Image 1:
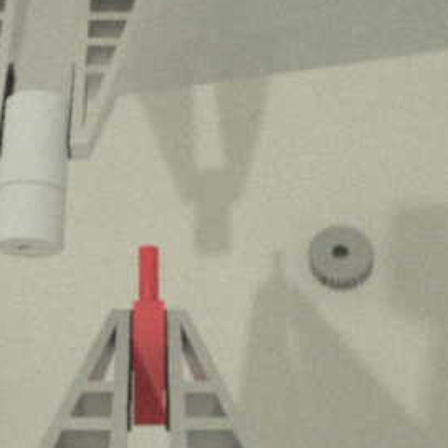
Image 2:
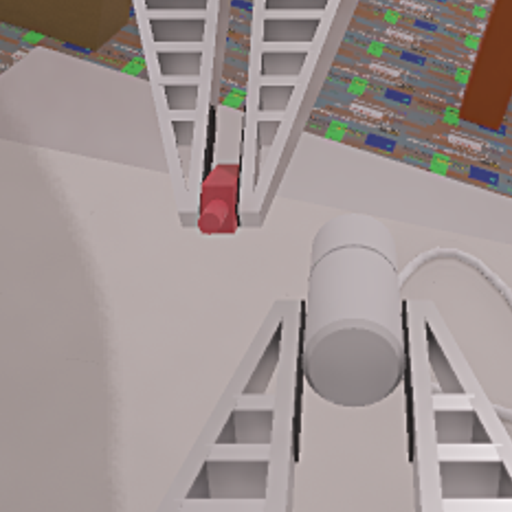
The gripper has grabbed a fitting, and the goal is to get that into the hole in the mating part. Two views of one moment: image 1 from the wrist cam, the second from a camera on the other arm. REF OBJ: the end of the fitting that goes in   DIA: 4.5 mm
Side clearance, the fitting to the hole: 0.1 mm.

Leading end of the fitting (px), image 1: (148, 246)
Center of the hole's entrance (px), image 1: (28, 248)
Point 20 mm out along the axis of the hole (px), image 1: (22, 334)
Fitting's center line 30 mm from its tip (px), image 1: (148, 383)
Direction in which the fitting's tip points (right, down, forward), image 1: [0.00, -0.98, 0.20]
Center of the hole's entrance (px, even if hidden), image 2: (353, 250)
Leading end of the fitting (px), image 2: (209, 223)
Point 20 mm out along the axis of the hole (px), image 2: (353, 206)
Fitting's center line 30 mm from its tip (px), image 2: (228, 192)
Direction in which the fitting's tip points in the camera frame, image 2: [0.00, 0.10, -0.99]
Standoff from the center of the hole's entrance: 1.2 mm
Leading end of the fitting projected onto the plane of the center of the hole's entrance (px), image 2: (208, 226)
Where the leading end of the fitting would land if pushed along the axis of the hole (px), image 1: (148, 241)
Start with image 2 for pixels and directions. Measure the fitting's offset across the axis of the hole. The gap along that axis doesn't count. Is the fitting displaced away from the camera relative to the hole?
No
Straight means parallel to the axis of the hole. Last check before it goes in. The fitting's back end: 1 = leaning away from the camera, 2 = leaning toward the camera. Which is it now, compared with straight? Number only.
1
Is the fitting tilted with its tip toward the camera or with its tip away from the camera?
It's tilted 12.8° with its tip toward the camera.
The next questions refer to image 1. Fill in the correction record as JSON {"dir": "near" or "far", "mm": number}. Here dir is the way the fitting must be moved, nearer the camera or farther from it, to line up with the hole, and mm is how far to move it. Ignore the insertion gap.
{"dir": "far", "mm": 7.6}
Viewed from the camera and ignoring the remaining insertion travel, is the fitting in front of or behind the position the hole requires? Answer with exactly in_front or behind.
in_front
